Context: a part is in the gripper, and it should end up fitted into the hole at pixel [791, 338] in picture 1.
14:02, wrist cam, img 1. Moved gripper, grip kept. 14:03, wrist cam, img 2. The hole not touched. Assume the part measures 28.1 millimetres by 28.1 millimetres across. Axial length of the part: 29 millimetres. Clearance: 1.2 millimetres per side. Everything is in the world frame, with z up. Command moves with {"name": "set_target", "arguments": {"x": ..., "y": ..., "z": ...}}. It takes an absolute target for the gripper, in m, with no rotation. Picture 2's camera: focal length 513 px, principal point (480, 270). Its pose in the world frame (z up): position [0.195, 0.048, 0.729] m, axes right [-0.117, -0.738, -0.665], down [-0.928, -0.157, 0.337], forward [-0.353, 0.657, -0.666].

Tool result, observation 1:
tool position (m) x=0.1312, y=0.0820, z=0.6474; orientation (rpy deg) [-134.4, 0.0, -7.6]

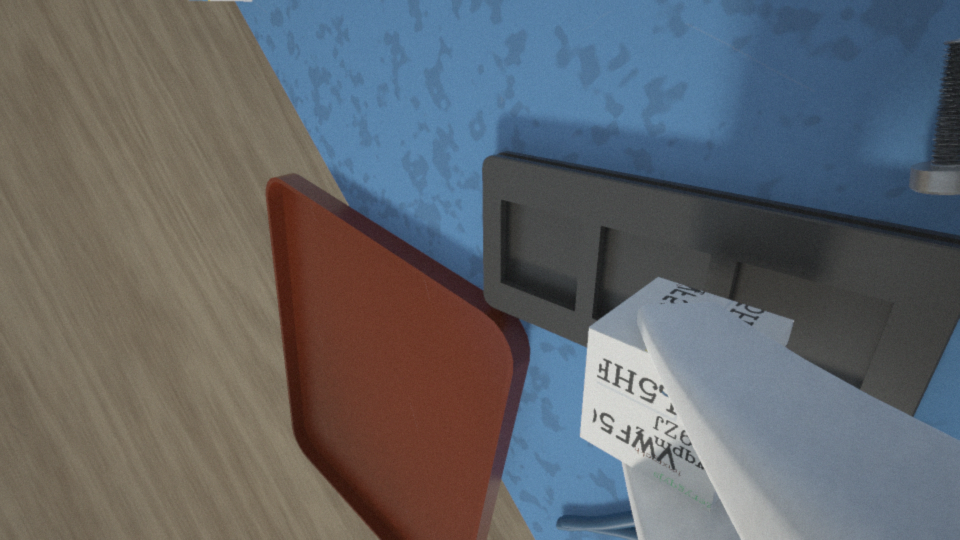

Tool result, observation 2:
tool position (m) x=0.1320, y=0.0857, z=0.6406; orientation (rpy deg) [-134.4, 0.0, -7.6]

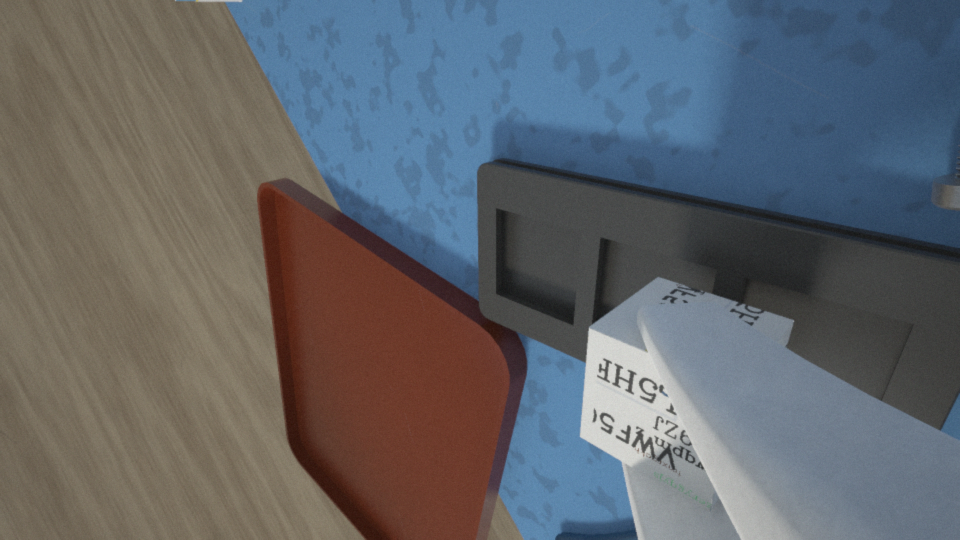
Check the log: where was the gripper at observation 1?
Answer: x=0.1312, y=0.0820, z=0.6474

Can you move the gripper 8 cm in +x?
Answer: {"name": "set_target", "arguments": {"x": 0.2120, "y": 0.0857, "z": 0.6406}}

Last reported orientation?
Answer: [-134.4, 0.0, -7.6]
